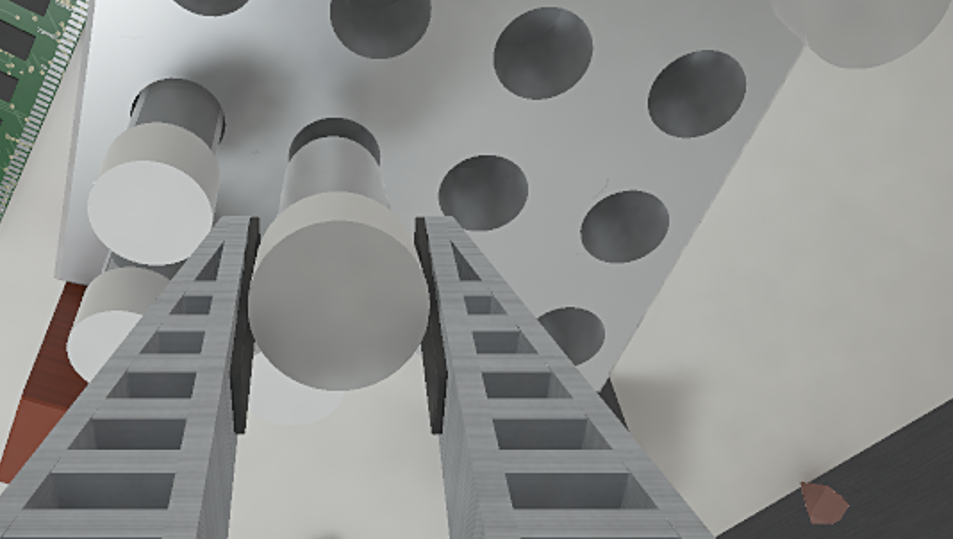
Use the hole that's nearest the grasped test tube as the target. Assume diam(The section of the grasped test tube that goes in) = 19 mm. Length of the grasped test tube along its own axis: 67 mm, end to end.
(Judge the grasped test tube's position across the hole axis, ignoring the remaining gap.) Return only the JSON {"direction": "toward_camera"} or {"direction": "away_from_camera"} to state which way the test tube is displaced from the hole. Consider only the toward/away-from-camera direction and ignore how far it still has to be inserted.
{"direction": "toward_camera"}

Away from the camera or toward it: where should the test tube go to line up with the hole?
Away from it

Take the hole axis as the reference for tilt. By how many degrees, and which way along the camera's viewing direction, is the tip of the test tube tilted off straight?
18° away from the camera
